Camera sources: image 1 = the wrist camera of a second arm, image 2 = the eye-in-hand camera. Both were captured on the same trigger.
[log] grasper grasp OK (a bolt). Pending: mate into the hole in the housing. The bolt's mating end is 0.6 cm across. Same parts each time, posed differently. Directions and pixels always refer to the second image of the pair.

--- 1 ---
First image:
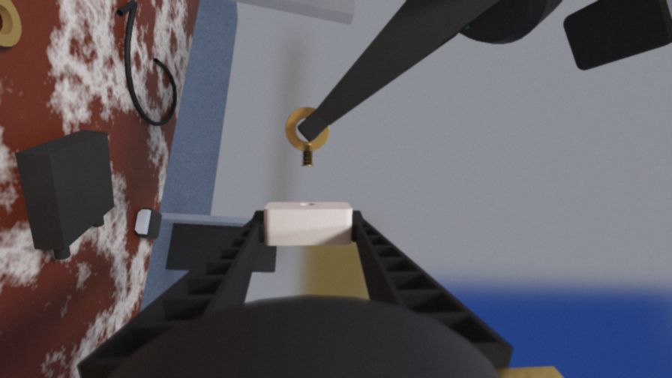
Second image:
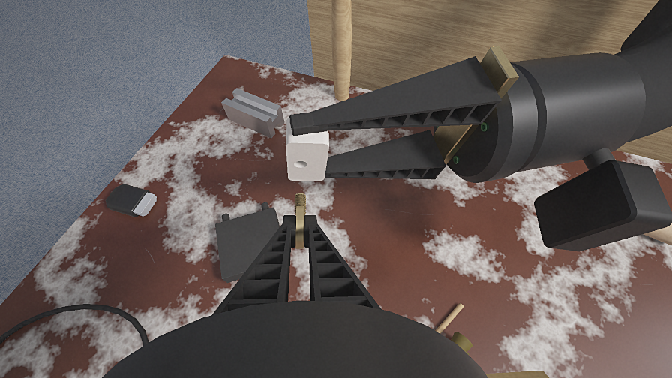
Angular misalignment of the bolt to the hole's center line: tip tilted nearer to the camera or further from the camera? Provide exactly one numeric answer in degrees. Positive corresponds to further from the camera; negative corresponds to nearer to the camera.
0
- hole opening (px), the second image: [300, 164]
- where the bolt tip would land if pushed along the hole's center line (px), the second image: [300, 164]
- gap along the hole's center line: 18.4 mm

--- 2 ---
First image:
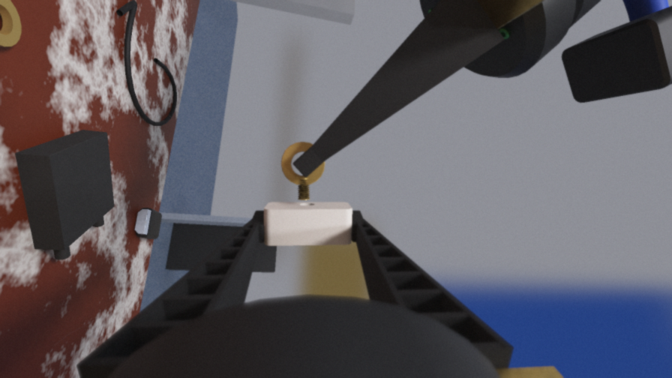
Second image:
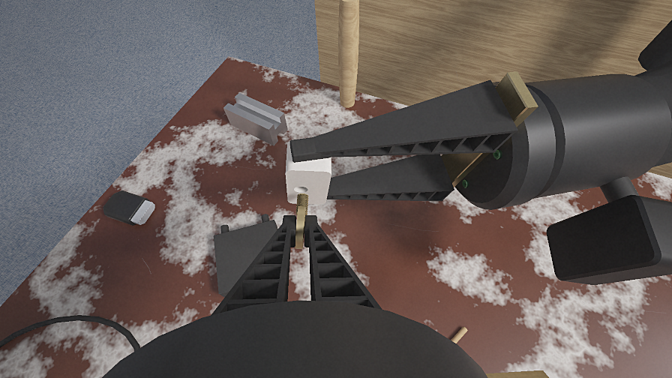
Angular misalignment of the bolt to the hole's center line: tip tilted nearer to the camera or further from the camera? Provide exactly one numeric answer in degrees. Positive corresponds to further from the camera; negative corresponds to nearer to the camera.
-1
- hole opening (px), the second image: [301, 189]
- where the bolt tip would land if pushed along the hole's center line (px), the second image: [303, 190]
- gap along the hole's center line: 2.5 mm

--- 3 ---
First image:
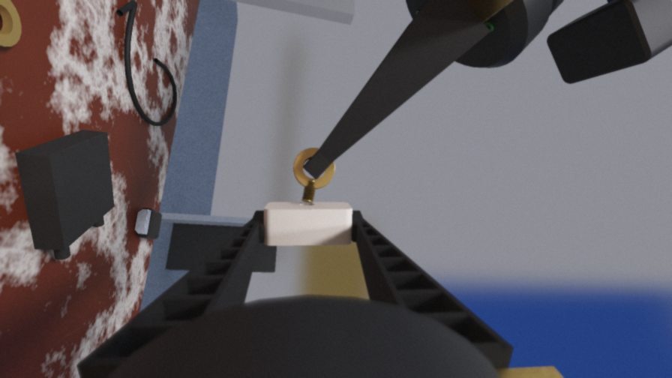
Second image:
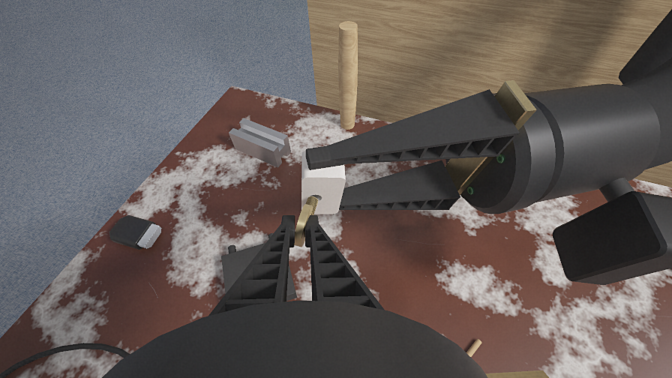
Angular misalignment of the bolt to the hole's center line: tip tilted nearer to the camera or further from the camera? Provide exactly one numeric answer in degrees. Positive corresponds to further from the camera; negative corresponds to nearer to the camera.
13
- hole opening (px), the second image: [315, 198]
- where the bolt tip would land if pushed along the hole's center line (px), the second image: [312, 198]
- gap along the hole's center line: 1.1 mm
